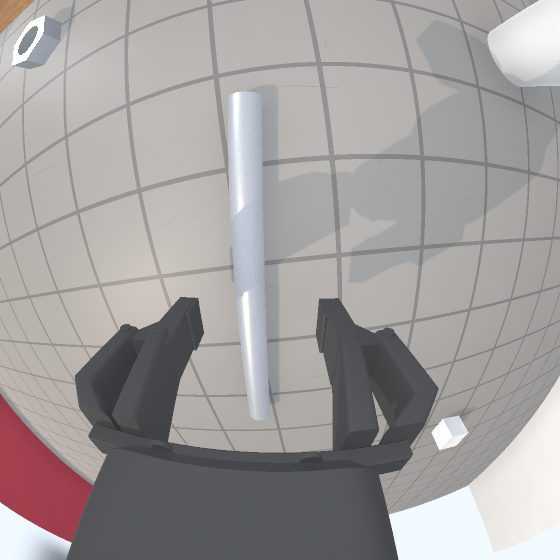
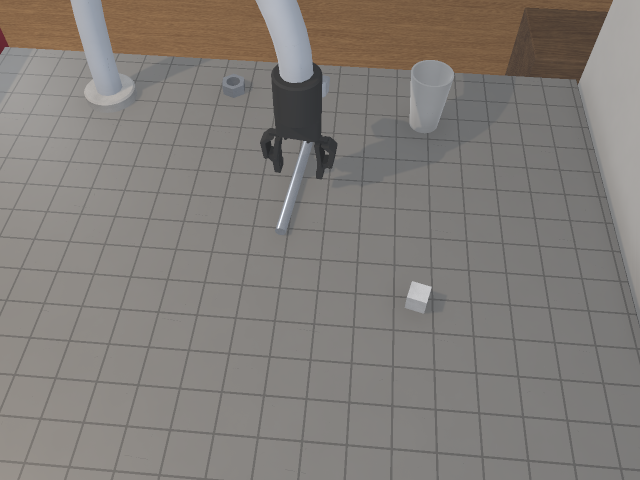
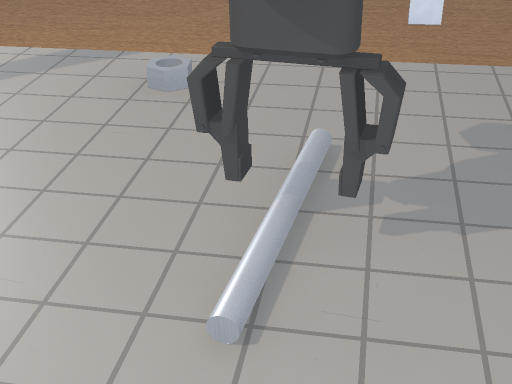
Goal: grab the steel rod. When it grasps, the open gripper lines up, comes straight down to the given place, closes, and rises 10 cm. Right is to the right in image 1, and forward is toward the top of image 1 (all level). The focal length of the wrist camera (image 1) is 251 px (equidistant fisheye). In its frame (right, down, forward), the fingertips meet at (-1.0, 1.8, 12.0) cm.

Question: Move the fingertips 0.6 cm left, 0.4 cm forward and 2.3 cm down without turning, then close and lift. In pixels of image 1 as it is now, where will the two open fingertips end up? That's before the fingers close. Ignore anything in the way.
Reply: (201, 289) and (301, 289)

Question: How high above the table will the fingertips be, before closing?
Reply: 0.8 cm

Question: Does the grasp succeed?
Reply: Yes

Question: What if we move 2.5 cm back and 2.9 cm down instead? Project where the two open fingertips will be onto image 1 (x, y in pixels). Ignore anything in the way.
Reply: (219, 324) and (308, 325)

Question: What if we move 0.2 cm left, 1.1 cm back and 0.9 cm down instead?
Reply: (204, 323) and (309, 325)

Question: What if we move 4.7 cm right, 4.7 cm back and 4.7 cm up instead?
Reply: (297, 455) and (410, 440)
